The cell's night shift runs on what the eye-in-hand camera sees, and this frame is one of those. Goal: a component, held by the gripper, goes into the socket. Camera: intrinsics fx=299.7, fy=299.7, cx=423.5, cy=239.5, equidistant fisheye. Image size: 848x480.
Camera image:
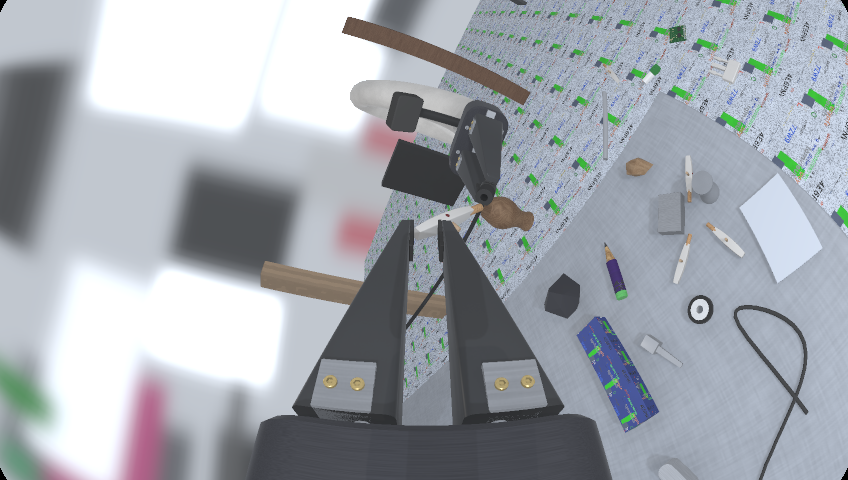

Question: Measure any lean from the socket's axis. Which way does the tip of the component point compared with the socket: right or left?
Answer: Right

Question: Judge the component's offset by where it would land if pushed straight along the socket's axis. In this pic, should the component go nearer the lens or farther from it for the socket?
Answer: Farther

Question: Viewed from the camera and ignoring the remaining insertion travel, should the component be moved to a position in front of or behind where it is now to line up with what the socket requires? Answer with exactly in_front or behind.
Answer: behind

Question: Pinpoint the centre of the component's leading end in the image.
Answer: (480, 207)

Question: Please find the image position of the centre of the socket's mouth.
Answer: (484, 197)

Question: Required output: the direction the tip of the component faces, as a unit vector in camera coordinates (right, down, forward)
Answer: [0.71, -0.32, 0.62]

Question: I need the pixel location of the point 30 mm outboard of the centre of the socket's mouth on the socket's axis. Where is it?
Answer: (476, 212)

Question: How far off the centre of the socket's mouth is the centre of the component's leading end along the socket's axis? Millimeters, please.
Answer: 25.2 mm

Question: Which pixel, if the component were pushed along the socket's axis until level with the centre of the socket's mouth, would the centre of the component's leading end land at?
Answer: (485, 194)
